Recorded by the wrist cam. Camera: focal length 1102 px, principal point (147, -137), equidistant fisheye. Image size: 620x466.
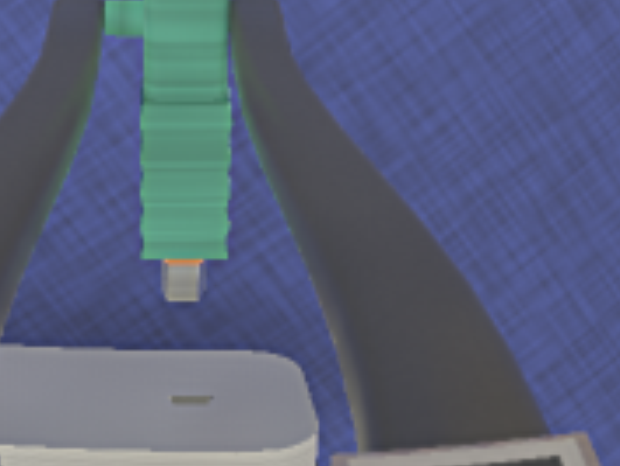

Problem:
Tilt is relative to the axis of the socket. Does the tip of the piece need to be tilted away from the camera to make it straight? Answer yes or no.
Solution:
no

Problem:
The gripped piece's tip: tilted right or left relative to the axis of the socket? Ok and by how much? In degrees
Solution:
Right, 0.3°

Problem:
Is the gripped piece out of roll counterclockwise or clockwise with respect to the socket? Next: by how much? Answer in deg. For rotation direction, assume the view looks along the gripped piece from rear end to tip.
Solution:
Can't tell exactly from this view: probably between 32.0° clockwise and 6.0° counterclockwise. A closer look or another angle would help.
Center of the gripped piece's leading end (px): (183, 295)
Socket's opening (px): (190, 400)
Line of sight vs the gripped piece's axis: 51.6°
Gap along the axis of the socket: 1.80 cm
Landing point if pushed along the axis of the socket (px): (180, 399)
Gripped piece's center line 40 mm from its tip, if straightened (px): (188, 43)
